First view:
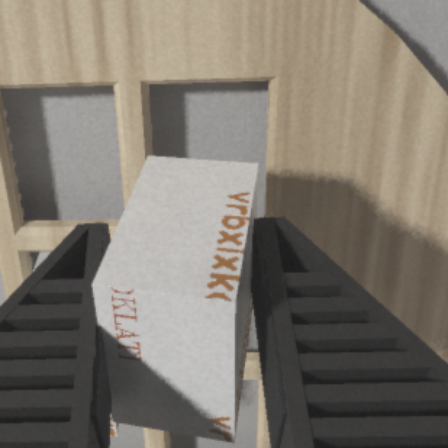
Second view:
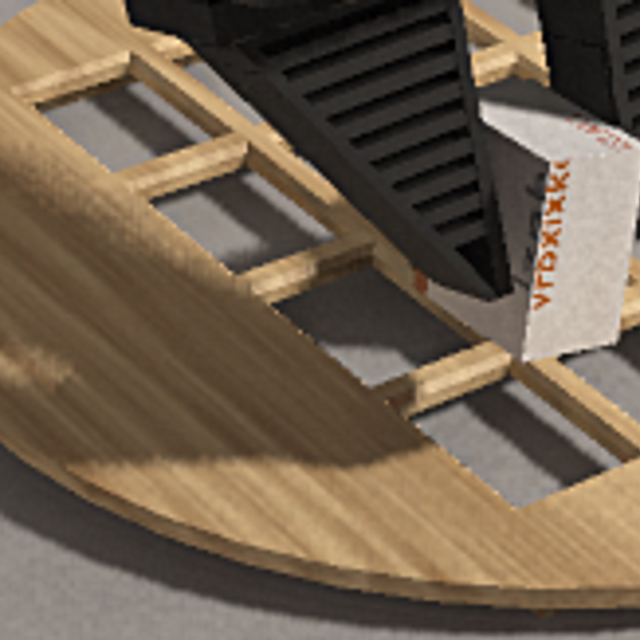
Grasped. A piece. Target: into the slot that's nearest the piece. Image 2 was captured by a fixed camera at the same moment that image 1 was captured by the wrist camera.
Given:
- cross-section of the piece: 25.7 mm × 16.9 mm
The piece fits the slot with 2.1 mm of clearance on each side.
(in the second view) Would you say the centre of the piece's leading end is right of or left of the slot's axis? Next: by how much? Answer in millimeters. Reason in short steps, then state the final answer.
Leading end at [514, 315], slot at [514, 426]
Gap along the axis ≈ 17.0 mm
Pushed straight in, it lands at [511, 415]
Its miss has a component of 3.5 px left
Scale that way ≈ 6.91 px/mm
Offset = 3.5 / 6.91 = 0.5 mm
So: Left, 0.5 mm
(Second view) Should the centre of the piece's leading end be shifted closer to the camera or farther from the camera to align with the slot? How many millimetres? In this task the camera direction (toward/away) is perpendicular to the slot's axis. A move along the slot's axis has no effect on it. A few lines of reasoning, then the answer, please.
The second view: leading end at [514, 315], slot at [514, 426]
The first view: leading end at [203, 226], slot at [209, 161]
Let g be the gap along the axis, d the offset away from the second view's camera, and s the offset to the right in the second view
s ≈ -0.5 mm
In the second view it looks 15.6 mm out along the axis: 0.82 g + 0.57 d = 15.6
In the first view it looks -1.4 mm across the axis (right is positive): -0.63 d - 0.77 s = -1.4
Solving: g = 17.1 mm, d = 2.8 mm
So: Closer, 2.8 mm
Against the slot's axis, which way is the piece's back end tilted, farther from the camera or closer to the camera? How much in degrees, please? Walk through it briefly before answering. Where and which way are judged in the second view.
If it were straight, the piece would be seen about 57° from end-on
It's seen about 66° from end-on
Its back end leans 66 - 57 = 9° farther from the camera, so its leading end points closer to the camera
So: Farther, 9 deg
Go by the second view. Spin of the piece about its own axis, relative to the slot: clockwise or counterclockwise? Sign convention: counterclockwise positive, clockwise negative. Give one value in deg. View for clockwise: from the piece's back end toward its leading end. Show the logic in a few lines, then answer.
Across its leading end, its midline runs from [466, 324] to [560, 306]
Matched to the slot, that would run from [466, 324] to [560, 306]
So it's rolled about 0°
So: 0
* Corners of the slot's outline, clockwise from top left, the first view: [147, 86], [270, 83], [265, 228], [156, 229]
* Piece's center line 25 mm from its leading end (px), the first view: [173, 345]
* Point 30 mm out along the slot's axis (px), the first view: [214, 264]
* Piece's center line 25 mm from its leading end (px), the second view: [537, 145]
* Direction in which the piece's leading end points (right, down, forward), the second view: [-0.14, 0.81, 0.58]
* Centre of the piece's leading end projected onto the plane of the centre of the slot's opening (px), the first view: [202, 173]
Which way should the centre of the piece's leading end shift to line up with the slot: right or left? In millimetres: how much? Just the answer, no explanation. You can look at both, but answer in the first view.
Right, 1.4 mm
